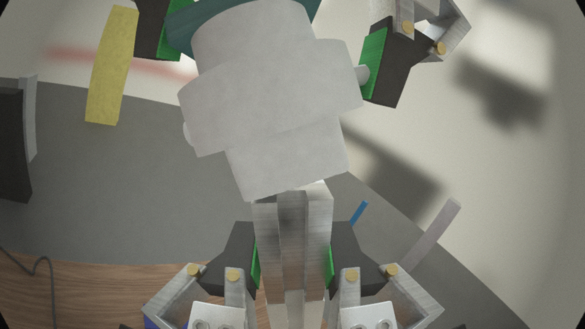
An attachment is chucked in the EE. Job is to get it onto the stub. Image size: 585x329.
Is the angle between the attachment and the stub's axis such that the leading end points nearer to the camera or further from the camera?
nearer
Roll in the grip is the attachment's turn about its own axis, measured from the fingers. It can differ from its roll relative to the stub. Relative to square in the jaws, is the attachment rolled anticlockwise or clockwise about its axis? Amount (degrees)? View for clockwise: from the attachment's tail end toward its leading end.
clockwise, 2°
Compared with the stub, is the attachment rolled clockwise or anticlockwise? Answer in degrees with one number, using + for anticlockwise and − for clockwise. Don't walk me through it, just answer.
1
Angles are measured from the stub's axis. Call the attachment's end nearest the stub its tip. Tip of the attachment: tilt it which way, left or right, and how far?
15° to the left
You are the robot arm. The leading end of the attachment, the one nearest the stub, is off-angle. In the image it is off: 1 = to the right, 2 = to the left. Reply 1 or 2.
1
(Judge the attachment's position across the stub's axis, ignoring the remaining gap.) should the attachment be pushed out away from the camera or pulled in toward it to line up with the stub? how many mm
pushed out away from the camera, 5.1 mm
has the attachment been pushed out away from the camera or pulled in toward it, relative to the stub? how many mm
pulled in toward the camera, 5.1 mm
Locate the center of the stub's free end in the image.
(290, 184)
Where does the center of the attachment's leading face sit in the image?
(293, 171)
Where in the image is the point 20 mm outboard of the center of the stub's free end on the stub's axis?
(288, 129)
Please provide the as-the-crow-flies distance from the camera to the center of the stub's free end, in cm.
7.3 cm
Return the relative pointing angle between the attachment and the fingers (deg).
31°
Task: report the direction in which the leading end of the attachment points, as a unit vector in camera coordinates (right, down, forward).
[0.29, 0.92, 0.26]
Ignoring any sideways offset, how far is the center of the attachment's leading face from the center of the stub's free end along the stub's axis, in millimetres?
7.0 mm
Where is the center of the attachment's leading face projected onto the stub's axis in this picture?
(289, 166)
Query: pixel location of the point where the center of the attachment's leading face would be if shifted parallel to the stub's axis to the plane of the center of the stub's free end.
(293, 190)
